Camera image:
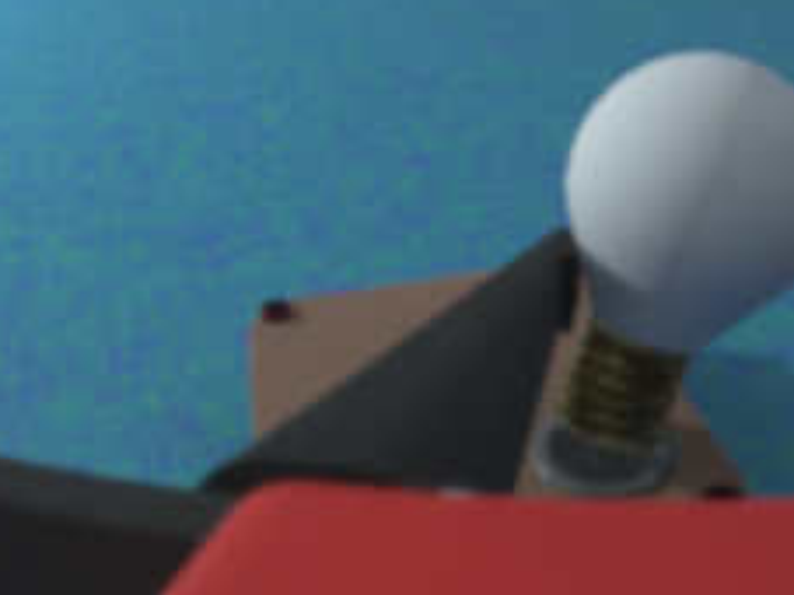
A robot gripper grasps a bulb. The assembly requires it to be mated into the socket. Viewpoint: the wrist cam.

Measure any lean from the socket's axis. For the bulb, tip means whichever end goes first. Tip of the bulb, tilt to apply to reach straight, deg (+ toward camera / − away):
-15°
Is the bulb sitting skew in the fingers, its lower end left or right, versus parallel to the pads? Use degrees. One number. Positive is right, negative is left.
-21
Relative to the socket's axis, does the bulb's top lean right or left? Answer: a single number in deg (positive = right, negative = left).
22
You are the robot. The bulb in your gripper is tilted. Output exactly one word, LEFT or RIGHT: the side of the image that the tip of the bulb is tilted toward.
LEFT
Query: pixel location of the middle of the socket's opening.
[606, 444]
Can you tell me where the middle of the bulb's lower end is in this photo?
[604, 426]
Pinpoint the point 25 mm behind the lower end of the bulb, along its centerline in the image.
[666, 276]
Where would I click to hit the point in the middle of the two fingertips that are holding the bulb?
[698, 262]
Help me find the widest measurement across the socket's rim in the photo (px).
121
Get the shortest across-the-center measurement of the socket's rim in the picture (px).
76
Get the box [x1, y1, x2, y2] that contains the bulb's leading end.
[555, 400, 653, 453]
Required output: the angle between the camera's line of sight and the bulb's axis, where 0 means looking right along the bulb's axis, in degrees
68
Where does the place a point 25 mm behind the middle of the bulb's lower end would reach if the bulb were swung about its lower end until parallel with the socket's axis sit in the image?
[600, 284]
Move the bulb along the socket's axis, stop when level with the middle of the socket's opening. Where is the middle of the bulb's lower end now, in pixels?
[605, 444]
